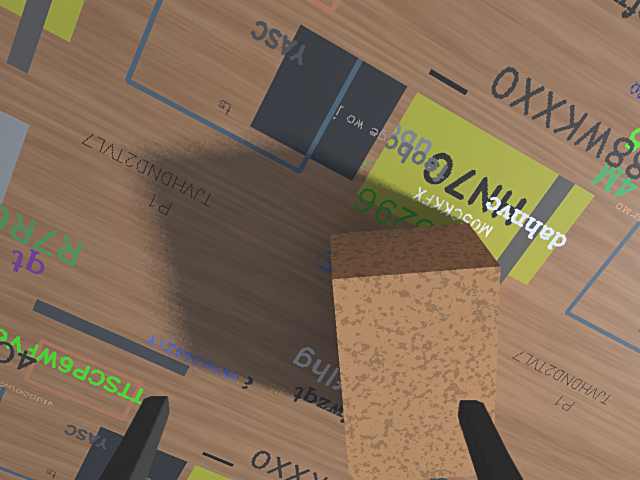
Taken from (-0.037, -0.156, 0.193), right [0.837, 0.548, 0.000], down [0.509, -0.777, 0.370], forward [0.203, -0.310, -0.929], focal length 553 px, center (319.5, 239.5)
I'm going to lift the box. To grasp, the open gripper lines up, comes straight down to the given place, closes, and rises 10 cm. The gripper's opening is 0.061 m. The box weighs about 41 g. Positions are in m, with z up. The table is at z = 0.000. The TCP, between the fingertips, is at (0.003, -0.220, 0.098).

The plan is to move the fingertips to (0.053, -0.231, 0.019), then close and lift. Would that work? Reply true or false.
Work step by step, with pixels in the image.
Open fingertips: (330, 348) and (496, 350)
Their height above the table: 0.019 m
Way in: clear.
The fingers overlap it by 0.019 m from their tips.
Width at the pads: 0.051 m
Once gripped, the pads press on it about 5° from head-on.
Weight: about 41 g
Center of mass: (409, 352), 0.002 m horizontally from the middle of where it's gripped
The pads can hold that.
Answer: true
